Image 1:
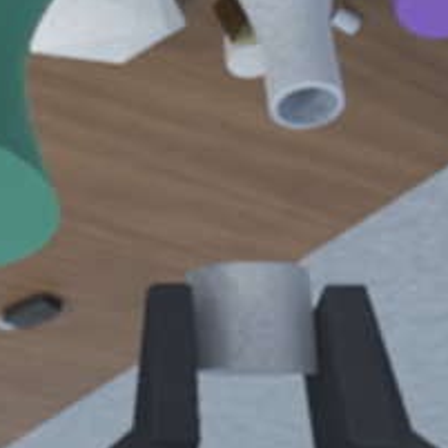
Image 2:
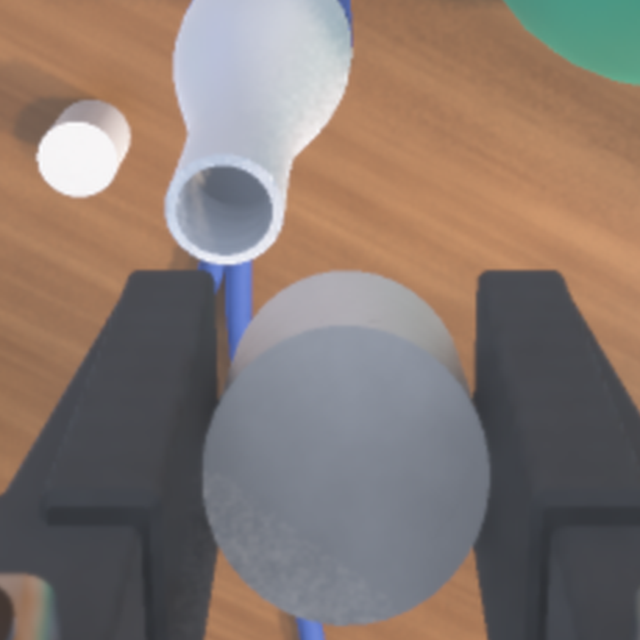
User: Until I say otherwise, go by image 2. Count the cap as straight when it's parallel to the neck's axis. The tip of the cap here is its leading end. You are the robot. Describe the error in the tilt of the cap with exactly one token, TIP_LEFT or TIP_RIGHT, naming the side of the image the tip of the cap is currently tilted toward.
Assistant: TIP_RIGHT

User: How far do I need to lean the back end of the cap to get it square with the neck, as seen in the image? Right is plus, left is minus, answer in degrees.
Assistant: 2°

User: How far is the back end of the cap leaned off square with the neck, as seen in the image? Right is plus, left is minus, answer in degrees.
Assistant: -2°

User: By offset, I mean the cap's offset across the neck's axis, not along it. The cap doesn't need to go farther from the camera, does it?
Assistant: Yes, it does.

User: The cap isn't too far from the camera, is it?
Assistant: No, it isn't.

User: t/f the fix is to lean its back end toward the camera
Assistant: false

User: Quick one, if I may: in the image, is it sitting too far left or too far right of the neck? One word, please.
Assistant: right
